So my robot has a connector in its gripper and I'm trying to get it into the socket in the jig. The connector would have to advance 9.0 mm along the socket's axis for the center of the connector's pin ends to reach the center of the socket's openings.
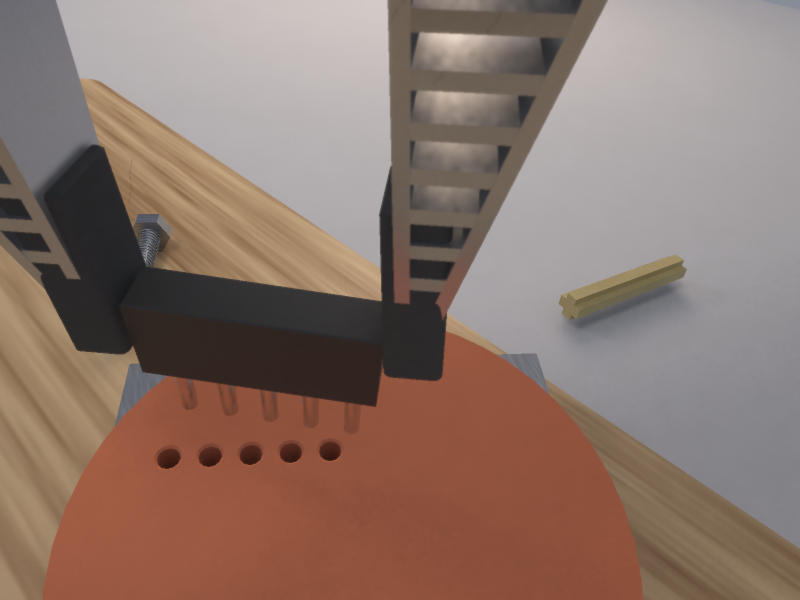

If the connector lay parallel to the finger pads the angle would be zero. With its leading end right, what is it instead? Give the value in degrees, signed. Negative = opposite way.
-5.8
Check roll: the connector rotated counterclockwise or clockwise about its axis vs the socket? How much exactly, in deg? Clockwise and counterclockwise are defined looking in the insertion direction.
clockwise, 12.4°
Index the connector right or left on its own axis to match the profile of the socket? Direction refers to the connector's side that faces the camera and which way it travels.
right
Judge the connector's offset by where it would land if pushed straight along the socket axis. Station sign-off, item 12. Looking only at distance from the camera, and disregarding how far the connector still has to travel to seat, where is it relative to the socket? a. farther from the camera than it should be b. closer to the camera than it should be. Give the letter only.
a
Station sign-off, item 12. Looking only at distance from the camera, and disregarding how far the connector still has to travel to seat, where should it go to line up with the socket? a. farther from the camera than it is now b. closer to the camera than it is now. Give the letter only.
b
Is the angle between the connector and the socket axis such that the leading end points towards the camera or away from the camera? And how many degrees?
away, 0.5°
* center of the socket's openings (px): (250, 453)
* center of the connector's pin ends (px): (270, 415)
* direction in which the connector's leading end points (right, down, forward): [-0.09, 0.67, 0.73]
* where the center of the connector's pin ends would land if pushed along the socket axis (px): (273, 438)
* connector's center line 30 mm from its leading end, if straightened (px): (259, 313)
